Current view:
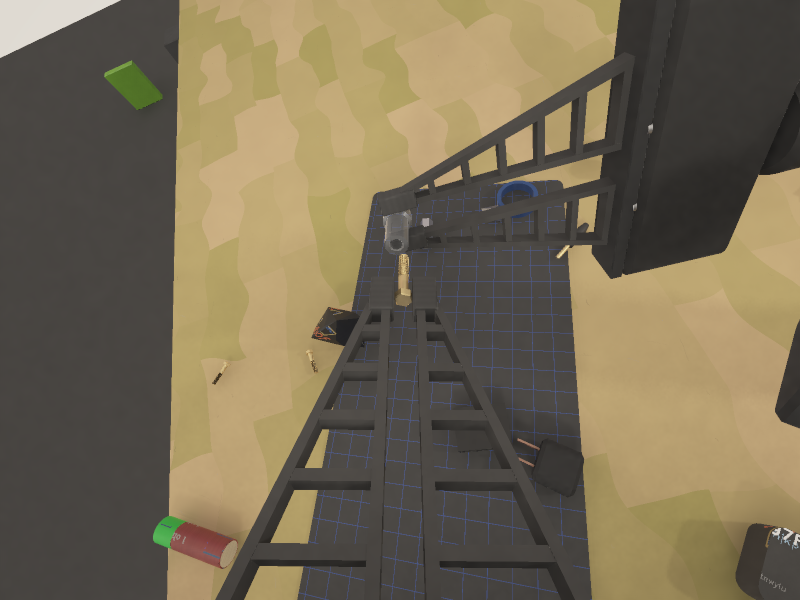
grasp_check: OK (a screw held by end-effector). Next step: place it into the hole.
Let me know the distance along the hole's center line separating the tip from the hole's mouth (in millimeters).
9 mm
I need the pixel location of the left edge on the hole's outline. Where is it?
(390, 245)
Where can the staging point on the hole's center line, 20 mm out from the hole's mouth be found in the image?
(395, 276)
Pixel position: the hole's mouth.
(396, 245)
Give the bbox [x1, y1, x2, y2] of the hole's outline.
[390, 240, 402, 250]
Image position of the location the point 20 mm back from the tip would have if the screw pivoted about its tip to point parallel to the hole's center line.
(403, 291)
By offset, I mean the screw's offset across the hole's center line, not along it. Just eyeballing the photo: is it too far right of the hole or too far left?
It's too far right.
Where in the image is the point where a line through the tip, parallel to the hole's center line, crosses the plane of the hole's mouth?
(403, 243)
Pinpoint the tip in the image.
(403, 257)
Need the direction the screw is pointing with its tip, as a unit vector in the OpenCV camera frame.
[0.01, -0.70, 0.71]
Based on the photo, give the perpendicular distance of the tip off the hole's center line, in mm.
3 mm
